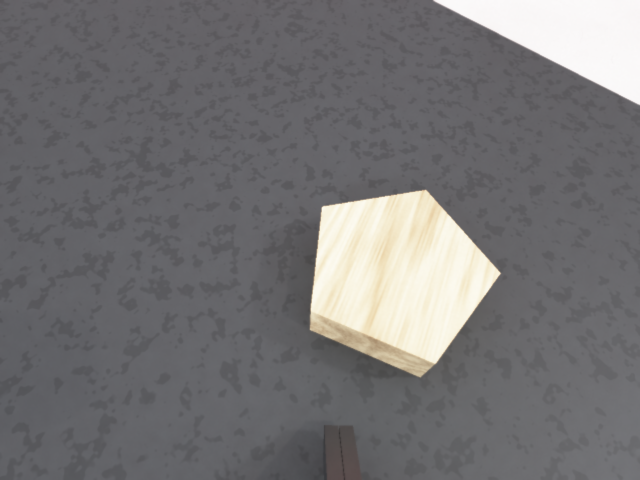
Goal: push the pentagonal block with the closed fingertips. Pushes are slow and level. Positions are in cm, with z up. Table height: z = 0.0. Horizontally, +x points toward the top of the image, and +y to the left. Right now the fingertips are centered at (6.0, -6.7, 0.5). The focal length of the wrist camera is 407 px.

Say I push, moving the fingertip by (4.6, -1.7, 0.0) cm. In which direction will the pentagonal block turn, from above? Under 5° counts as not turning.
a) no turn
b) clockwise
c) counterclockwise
a

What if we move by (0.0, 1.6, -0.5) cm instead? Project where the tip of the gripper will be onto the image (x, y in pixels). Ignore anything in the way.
(282, 441)

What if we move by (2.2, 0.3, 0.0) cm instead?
(325, 363)

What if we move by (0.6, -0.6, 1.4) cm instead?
(363, 411)

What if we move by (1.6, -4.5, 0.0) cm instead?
(476, 383)
